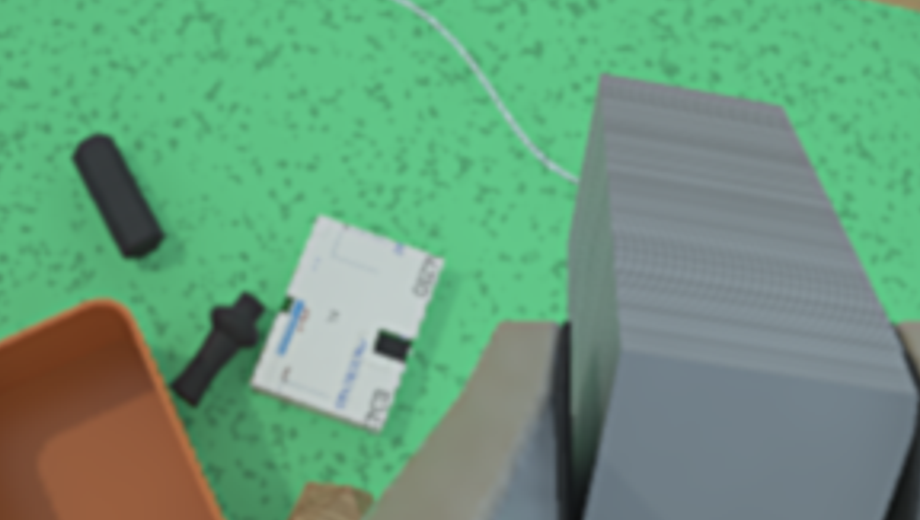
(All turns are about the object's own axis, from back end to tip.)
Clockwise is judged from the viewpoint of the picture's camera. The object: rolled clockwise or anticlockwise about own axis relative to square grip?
Clockwise
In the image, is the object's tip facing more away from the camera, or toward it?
Away
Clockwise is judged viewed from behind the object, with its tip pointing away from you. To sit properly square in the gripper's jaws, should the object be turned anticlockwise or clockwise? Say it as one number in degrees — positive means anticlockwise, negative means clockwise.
10.9
